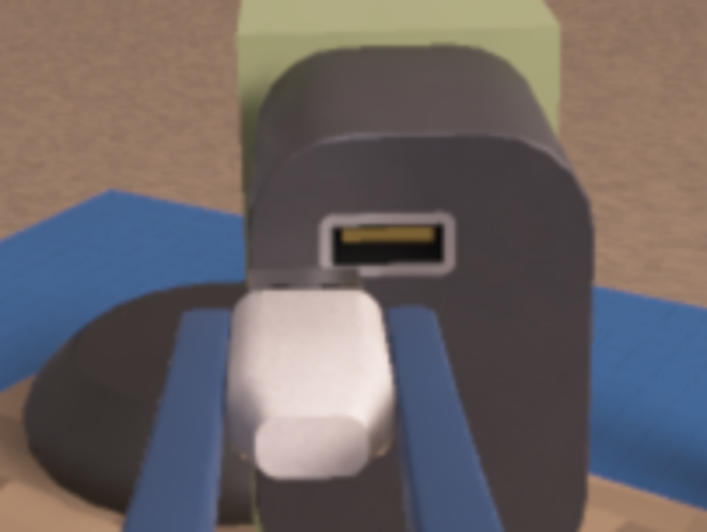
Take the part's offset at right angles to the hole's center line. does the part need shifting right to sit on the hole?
yes
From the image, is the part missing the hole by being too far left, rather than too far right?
Yes
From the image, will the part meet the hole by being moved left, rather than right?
No
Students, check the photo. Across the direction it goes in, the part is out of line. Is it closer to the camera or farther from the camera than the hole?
Farther
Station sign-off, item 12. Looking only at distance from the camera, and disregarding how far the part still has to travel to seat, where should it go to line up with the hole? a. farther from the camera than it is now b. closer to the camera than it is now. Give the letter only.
b
